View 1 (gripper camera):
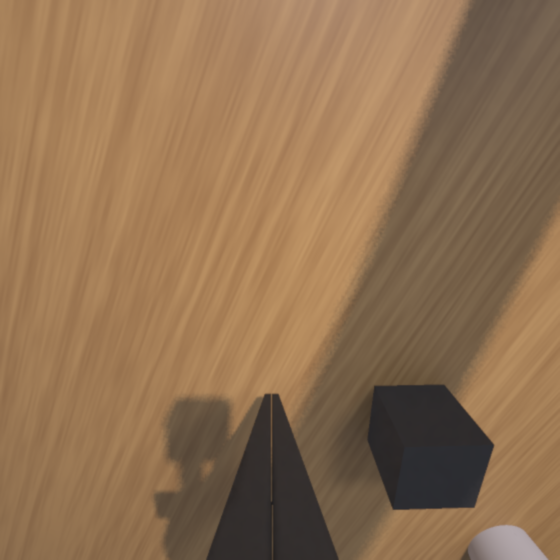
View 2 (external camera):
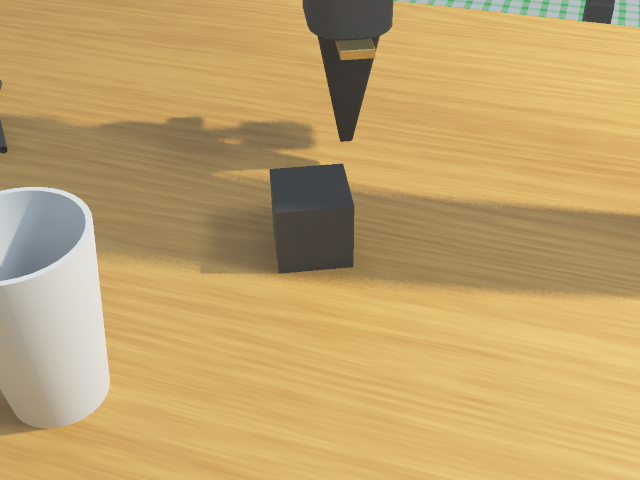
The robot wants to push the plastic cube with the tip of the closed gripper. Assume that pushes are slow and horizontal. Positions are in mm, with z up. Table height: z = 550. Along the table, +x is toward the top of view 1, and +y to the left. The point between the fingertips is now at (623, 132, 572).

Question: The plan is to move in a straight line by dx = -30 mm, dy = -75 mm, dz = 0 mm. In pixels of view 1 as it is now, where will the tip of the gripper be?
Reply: (398, 436)

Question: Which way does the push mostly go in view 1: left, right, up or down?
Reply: right

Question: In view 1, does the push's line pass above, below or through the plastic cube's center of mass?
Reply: Through it

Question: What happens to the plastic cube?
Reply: It slides along with almost no turn.

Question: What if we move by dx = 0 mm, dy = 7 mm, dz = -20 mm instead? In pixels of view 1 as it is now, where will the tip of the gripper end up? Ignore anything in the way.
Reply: (260, 375)

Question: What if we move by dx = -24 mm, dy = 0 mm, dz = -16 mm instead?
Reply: (271, 412)
